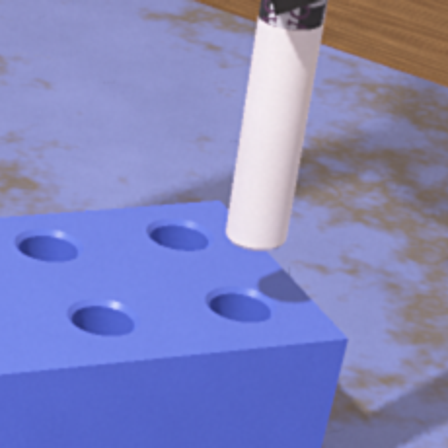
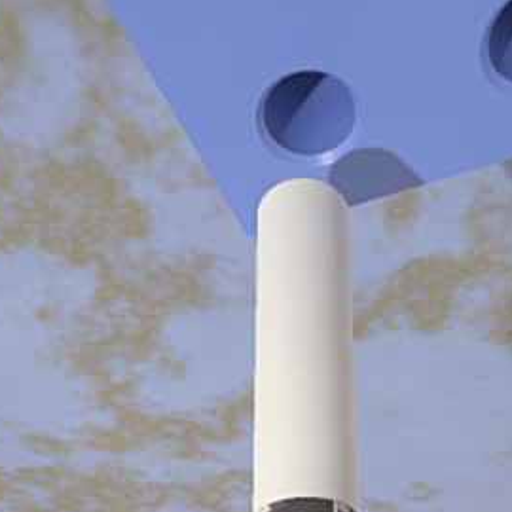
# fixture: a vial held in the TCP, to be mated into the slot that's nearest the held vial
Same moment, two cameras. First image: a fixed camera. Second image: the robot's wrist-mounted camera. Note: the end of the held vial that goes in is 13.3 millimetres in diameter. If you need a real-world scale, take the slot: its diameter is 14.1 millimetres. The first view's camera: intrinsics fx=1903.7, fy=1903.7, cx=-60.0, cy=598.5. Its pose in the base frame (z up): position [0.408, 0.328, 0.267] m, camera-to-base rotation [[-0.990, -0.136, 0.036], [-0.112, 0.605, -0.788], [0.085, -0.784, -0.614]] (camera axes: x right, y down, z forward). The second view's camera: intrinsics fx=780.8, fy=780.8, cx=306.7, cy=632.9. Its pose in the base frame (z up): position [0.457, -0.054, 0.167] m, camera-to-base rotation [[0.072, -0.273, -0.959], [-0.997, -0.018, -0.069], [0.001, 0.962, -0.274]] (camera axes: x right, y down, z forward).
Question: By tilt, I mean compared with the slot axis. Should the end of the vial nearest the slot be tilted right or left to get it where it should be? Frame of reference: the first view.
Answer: left

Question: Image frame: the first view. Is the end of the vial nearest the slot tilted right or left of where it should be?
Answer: right

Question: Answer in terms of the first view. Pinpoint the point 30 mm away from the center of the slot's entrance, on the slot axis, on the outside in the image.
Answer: [266, 182]

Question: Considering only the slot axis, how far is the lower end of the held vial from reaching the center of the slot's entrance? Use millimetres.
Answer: 17 mm

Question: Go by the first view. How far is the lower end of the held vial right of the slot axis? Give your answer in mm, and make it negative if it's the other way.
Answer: 0

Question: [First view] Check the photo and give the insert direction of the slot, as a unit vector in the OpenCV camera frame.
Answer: [-0.09, 0.78, 0.61]

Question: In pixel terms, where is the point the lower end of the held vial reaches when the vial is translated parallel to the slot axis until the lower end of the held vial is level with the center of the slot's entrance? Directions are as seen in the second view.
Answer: [303, 121]

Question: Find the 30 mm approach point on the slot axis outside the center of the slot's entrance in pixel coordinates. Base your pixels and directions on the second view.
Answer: [310, 287]

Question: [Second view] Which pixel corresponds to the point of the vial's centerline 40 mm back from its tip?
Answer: [305, 452]

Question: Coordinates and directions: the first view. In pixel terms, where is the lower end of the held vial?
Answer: [255, 238]

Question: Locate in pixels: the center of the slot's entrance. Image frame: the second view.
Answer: [309, 121]

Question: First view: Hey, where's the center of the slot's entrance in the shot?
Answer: [241, 304]

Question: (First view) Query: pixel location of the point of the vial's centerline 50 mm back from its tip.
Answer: [291, 17]

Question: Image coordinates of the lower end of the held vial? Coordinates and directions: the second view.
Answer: [303, 212]

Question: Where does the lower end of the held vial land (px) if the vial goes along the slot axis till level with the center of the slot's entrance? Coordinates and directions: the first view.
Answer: [241, 306]
